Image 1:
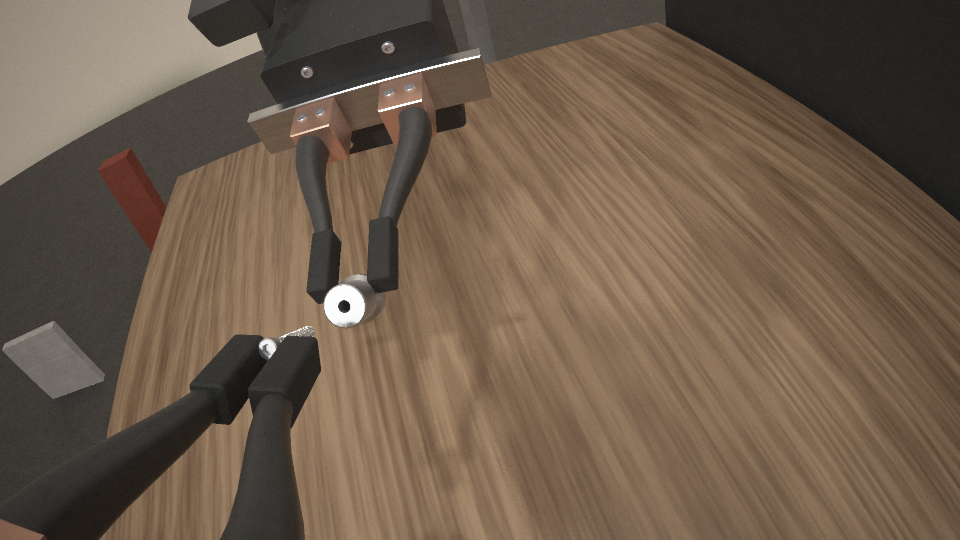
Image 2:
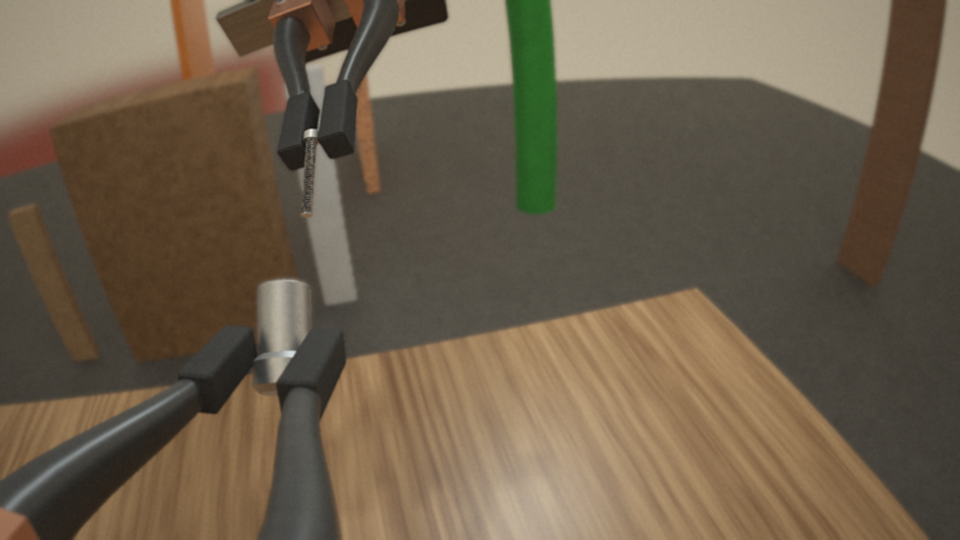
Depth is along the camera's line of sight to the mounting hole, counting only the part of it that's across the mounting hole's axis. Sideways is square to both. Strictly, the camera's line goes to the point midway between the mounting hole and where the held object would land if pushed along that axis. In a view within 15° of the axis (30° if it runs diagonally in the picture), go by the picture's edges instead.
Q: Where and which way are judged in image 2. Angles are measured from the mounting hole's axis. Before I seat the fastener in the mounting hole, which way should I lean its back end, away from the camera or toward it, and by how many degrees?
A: Away from the camera, by 2 degrees.
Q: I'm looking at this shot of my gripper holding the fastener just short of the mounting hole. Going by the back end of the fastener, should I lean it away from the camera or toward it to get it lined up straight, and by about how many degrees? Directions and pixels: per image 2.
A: Away from the camera, 2°
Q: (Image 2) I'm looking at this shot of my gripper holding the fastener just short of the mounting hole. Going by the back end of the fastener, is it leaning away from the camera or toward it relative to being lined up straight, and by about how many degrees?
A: Toward the camera, 2°
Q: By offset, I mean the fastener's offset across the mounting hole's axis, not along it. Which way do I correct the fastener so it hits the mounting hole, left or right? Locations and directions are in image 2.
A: left
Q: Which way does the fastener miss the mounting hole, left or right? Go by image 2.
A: right
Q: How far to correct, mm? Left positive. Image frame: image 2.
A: 5.6 mm
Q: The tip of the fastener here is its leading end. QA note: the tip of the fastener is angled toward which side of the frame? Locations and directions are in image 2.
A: Left
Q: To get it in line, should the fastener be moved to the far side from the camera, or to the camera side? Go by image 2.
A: To the camera side, 1.4 mm.
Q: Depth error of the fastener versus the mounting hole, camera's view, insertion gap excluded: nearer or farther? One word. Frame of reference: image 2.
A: farther
